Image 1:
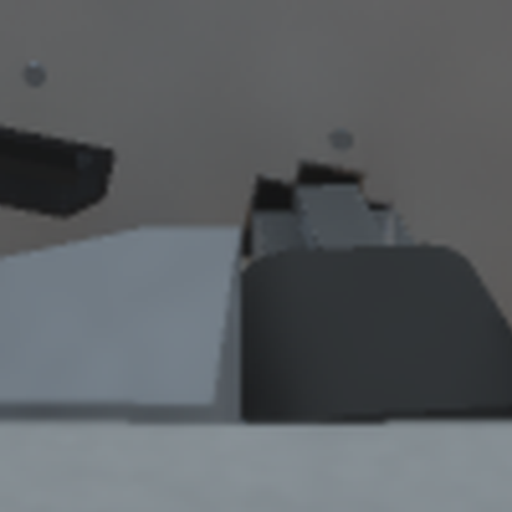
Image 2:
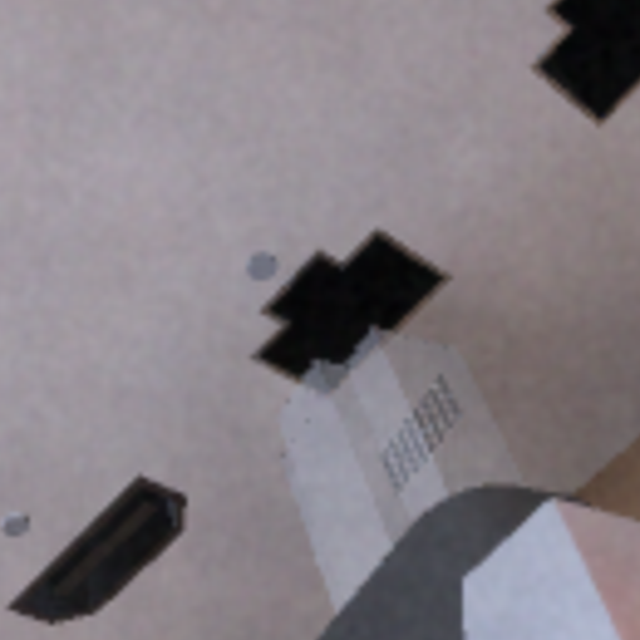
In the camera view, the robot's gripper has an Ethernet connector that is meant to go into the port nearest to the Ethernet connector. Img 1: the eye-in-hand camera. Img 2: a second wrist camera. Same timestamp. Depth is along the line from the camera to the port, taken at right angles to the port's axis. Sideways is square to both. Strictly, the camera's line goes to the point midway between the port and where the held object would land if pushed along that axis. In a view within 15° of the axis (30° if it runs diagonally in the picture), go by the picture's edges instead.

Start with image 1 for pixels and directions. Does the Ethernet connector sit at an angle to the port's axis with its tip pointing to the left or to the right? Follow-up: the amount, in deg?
right, 3°
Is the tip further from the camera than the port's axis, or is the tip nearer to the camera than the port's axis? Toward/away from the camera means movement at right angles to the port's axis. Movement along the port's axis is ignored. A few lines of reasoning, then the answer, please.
Image 1: tip at (324, 247), port at (315, 230)
Image 2: tip at (366, 401), port at (351, 317)
Let g be the gap along the axis, d the offset away from image 1's camera, and s the offset to the right in image 1
s ≈ -0.1 mm
In image 1 it looks 1.6 mm out along the axis: 0.37 g + 0.93 d = 1.6
In image 2 it looks 5.1 mm out along the axis: 0.7 g + 0.26 d - 0.67 s = 5.1
Solving: g = 7.7 mm, d = -1.3 mm
Answer: nearer
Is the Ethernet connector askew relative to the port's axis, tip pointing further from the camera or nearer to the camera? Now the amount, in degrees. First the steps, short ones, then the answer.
If it were straight, the Ethernet connector would be seen about 22° from end-on
It's seen about 23° from end-on
Its back end leans 23 - 22 = 1° further from the camera, so its tip points nearer to the camera
Answer: nearer, 1°
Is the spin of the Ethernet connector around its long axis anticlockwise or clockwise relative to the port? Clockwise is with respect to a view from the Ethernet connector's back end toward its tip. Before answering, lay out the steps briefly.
Across its tip, its midline runs from (253, 250) to (393, 244)
Matched to the port, that would run from (256, 233) to (390, 261)
So it's rolled about 14° anticlockwise
Answer: anticlockwise
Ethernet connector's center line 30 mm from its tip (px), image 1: (392, 417)
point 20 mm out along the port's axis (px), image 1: (363, 315)
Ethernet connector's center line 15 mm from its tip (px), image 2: (446, 591)
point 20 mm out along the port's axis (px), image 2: (452, 540)
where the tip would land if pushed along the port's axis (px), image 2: (330, 321)
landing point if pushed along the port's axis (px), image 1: (307, 217)
